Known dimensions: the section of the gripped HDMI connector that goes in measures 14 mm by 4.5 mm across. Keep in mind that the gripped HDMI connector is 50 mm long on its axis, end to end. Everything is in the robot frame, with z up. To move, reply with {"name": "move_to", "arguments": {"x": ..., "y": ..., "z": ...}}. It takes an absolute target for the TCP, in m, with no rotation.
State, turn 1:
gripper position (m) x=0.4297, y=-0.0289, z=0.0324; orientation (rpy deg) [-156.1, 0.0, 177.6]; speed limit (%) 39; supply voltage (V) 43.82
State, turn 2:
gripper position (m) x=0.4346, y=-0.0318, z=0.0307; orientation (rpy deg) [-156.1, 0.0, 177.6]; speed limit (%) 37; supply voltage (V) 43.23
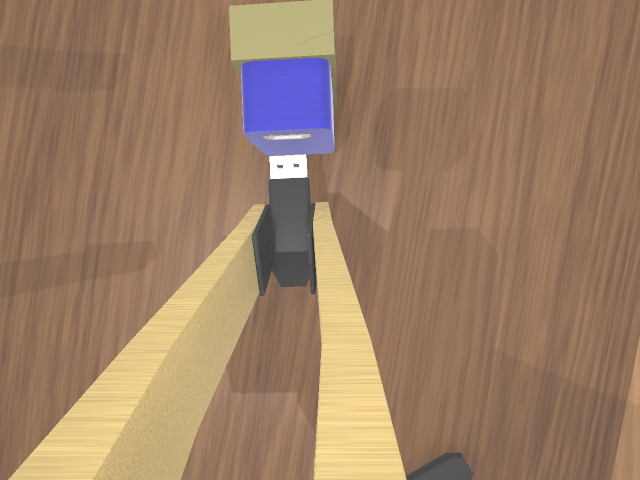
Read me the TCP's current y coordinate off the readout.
-0.0318 m
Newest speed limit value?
37%
